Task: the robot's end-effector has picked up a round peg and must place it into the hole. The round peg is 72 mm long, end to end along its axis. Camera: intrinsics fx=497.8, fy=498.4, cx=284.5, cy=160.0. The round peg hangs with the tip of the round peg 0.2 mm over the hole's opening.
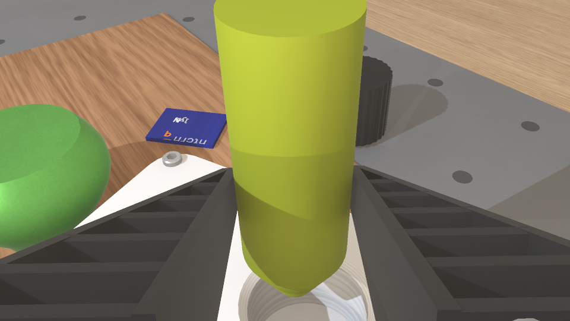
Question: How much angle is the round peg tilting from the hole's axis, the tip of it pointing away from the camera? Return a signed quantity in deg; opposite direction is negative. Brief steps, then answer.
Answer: If it were straight, the round peg would be seen about 37° from end-on
It's seen about 37° from end-on
Its tail end leans 37 - 37 = 0°
Answer: 0
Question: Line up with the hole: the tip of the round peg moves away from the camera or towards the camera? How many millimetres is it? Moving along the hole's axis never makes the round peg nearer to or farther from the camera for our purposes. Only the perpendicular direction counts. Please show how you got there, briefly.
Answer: Tip at (295, 282), hole at (307, 302)
Gap along the axis ≈ 0.2 mm
Pushed straight in, it lands at (295, 283)
Its miss has a component of 19.0 px away from the camera
Scale that way ≈ 3.43 px/mm
Offset = 19.0 / 3.43 = 5.5 mm
Answer: 5.5 mm towards
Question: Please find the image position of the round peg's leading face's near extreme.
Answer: (295, 297)
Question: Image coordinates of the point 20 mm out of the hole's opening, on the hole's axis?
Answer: (307, 247)
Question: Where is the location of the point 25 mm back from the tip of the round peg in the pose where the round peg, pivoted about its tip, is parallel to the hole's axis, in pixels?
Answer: (293, 211)
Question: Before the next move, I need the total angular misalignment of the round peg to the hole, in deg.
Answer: 0
